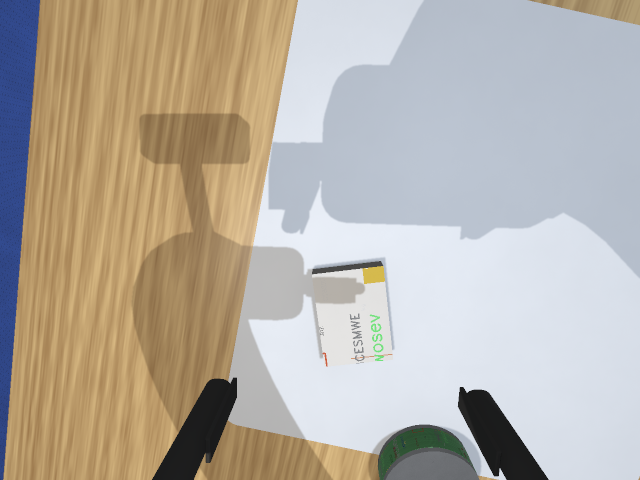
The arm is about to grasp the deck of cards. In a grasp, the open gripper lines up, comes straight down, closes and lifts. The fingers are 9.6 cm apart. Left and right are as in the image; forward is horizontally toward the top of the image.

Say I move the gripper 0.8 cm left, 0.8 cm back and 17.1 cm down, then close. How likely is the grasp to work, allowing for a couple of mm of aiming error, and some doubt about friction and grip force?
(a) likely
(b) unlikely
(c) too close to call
c

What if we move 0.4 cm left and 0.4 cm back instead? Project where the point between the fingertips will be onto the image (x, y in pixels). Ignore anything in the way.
(337, 399)

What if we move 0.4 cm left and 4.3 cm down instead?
(336, 346)

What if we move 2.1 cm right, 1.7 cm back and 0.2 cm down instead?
(392, 424)

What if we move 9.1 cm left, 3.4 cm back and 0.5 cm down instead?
(151, 448)

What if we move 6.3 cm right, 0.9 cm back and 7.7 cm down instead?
(443, 337)

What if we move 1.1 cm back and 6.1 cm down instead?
(342, 351)

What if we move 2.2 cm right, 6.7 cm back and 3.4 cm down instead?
(383, 467)

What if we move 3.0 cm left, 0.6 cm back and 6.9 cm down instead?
(293, 335)
